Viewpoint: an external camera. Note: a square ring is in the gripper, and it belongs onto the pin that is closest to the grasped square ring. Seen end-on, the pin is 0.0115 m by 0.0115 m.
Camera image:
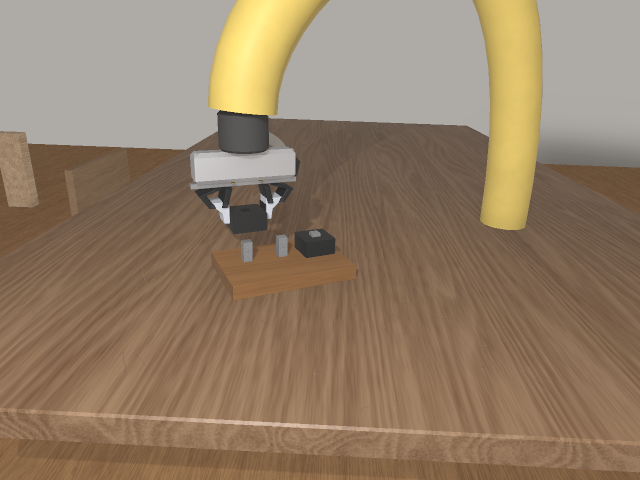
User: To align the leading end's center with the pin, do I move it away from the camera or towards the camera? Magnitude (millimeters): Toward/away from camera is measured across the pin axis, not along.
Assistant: Unclear from this view: probably between 5.0 mm towards and 10.0 mm away. I'd look again from closer, or from another side.
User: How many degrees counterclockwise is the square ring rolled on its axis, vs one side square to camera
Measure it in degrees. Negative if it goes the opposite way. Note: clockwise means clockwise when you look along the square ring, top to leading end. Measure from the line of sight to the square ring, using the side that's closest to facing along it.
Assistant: 16
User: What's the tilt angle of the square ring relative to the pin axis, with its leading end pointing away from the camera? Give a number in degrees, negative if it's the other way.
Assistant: 0
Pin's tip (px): [246, 241]
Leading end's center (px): [246, 226]
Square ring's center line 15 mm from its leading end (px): [245, 215]
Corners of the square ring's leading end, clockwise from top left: [224, 223], [257, 219], [268, 230], [233, 234]
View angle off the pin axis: 69°
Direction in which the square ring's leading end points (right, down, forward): [-0.03, 0.93, 0.36]
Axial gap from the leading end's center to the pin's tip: 19.3 mm
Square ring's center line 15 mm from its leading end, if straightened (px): [245, 215]
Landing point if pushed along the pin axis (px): [246, 241]
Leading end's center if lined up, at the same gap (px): [246, 226]
